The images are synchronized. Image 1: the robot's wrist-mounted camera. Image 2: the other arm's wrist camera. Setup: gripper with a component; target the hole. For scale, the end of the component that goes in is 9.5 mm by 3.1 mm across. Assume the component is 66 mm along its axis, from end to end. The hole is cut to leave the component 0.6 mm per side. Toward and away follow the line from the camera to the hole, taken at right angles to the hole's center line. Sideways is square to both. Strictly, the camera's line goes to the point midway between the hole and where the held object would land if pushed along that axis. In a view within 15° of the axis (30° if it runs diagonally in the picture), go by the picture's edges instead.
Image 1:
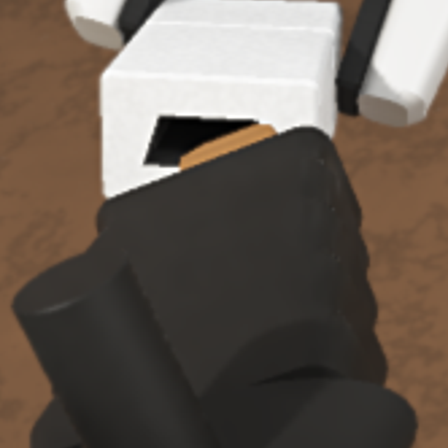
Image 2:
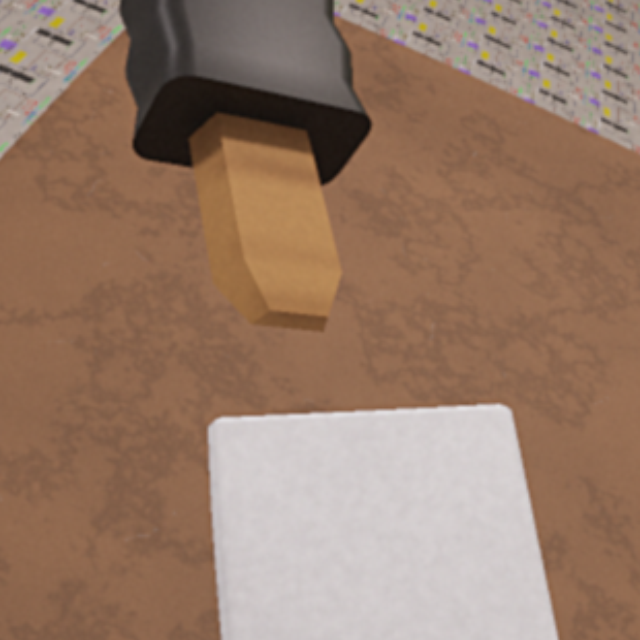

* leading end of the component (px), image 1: (234, 144)
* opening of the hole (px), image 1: (208, 143)
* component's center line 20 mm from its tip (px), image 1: (227, 237)
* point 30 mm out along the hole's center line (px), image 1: (140, 282)
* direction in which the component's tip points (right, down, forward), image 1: [-0.05, -0.20, 0.98]
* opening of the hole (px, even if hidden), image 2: (353, 452)
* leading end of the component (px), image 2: (293, 320)
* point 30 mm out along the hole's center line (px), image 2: (316, 117)
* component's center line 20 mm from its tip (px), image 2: (247, 105)
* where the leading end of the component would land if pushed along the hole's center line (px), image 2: (304, 434)
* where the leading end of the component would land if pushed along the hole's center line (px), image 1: (247, 113)
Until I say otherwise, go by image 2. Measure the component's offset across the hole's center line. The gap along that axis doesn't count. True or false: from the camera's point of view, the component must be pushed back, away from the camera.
True
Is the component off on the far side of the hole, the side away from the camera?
No
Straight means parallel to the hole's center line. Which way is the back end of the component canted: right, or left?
It's canted left.
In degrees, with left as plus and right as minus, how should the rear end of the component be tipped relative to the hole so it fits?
-6°
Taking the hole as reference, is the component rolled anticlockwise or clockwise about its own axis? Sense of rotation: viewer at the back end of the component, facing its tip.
anticlockwise
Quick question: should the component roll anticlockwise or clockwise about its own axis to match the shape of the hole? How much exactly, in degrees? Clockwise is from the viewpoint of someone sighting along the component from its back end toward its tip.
23° clockwise
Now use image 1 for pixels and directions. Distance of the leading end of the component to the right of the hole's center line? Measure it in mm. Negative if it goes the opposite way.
2
